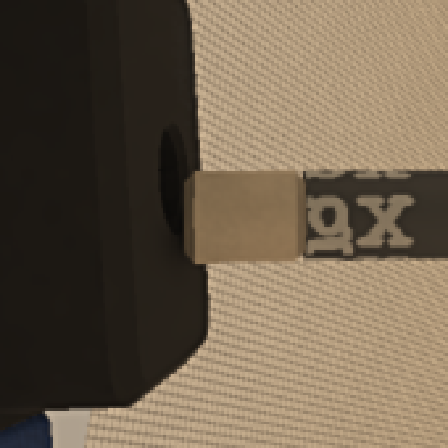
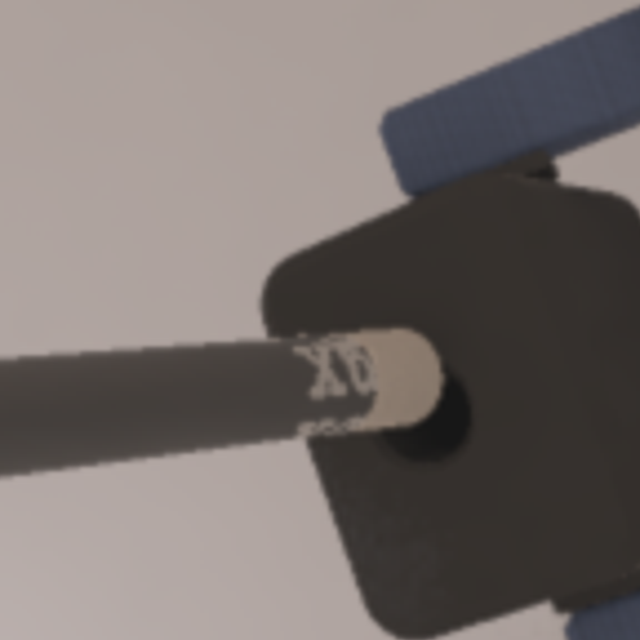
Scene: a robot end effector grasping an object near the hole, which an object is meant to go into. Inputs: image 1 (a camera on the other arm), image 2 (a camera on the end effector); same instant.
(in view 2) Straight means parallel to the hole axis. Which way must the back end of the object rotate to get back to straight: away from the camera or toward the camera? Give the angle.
Toward the camera, 13°
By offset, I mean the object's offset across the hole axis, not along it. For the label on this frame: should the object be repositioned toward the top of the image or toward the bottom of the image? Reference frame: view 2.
Bottom
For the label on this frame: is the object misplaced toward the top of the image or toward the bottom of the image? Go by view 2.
Top
